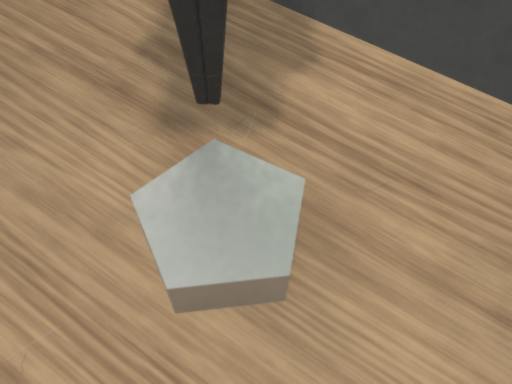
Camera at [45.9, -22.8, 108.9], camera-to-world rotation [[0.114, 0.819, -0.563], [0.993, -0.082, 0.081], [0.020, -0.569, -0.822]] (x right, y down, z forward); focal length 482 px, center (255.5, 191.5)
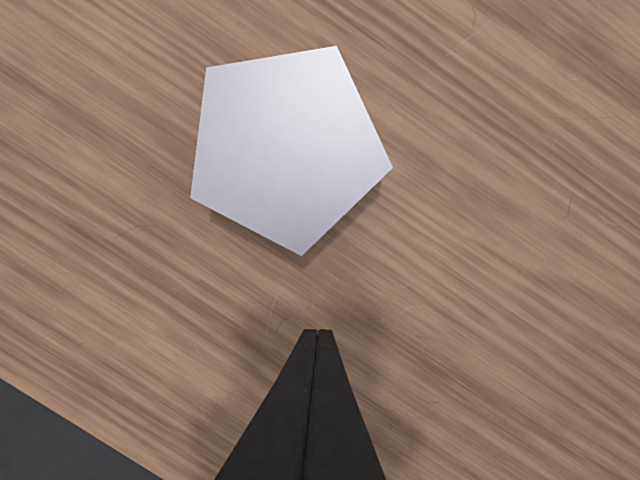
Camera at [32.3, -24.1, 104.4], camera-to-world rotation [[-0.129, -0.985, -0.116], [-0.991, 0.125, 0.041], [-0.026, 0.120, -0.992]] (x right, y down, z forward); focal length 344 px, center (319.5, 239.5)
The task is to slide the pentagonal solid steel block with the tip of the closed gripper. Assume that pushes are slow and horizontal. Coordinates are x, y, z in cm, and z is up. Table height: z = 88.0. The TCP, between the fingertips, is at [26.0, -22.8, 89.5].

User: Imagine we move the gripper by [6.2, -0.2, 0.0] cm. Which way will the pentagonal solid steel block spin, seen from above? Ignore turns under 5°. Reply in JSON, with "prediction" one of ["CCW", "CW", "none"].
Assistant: {"prediction": "none"}

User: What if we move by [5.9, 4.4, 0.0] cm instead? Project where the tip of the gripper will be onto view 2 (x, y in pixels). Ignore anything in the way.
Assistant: [200, 223]

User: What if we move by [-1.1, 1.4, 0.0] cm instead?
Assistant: [291, 366]

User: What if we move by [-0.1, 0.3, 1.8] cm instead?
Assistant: [308, 360]

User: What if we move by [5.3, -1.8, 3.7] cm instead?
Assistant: [346, 225]
